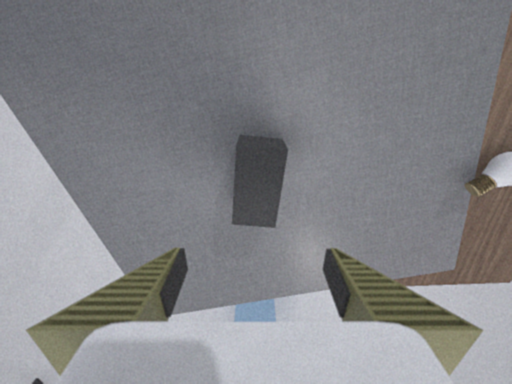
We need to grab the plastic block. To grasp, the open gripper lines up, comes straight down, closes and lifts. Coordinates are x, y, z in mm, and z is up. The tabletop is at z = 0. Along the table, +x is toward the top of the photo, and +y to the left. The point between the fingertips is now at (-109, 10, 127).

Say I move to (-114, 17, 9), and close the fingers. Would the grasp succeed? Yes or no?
Yes

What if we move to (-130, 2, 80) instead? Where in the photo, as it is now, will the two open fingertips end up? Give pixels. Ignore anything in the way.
(217, 235) and (312, 235)

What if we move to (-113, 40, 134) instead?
(126, 273) and (268, 273)
